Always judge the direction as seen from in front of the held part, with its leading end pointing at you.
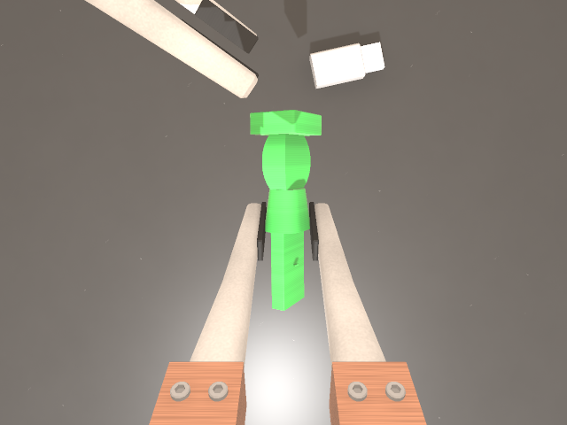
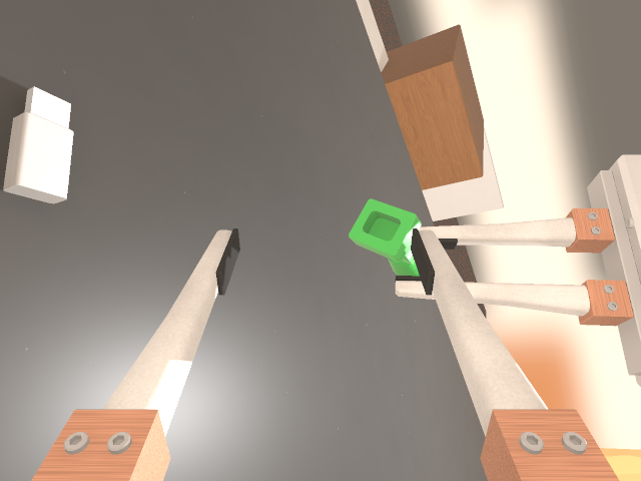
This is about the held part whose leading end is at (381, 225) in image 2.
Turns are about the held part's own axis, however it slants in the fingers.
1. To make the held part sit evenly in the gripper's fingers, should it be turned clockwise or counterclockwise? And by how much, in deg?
30 degrees counterclockwise

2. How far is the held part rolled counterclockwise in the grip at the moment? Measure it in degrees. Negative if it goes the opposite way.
-30
